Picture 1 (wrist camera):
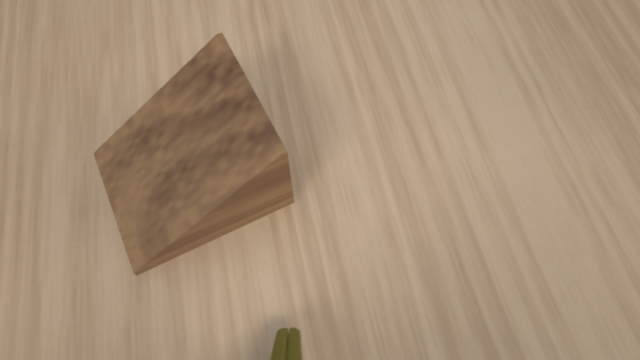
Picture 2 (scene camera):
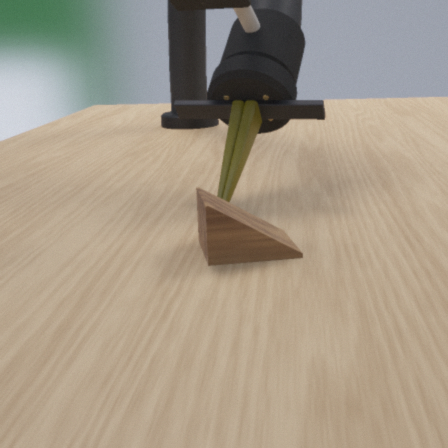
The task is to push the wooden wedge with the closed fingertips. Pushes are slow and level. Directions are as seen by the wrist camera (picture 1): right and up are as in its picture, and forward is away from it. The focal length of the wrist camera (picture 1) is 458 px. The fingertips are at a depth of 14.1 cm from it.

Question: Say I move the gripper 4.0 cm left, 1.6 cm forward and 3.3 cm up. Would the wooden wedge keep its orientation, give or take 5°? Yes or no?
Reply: No

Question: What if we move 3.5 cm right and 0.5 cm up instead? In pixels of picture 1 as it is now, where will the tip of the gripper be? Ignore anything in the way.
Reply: [401, 317]

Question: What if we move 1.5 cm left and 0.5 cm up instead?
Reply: [240, 319]
